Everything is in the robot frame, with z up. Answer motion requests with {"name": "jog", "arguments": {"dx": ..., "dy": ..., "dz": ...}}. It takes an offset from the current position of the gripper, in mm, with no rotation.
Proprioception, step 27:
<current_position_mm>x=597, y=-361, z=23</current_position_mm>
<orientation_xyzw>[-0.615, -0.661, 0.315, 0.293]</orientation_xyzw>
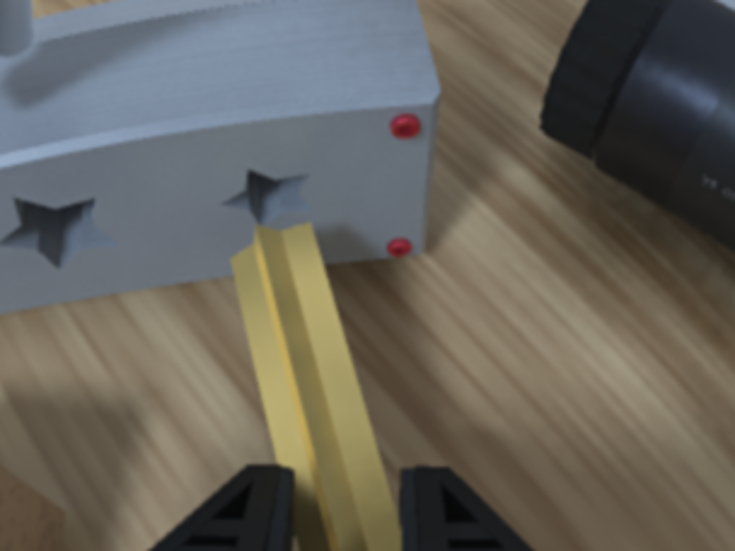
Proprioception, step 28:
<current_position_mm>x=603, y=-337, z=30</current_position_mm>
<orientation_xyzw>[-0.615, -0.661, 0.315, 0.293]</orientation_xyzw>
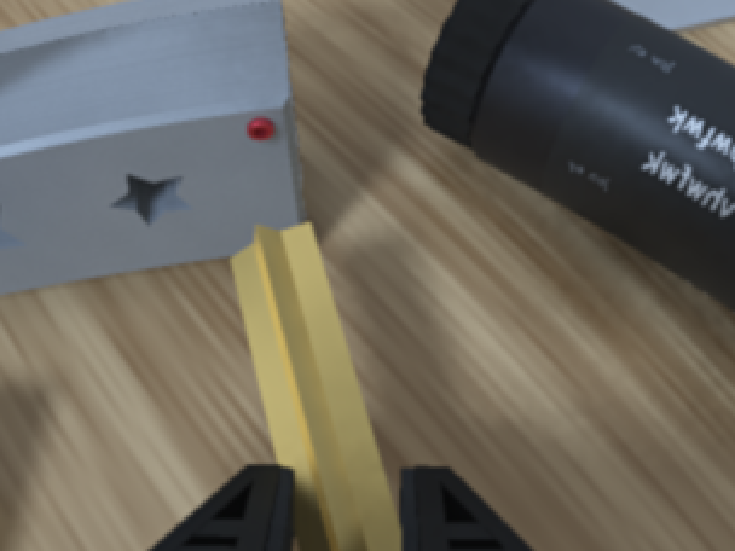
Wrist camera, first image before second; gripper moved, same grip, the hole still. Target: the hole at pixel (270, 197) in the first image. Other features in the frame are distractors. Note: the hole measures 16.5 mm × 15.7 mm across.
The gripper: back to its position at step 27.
{"name": "jog", "arguments": {"dx": -6, "dy": -24, "dz": -7}}
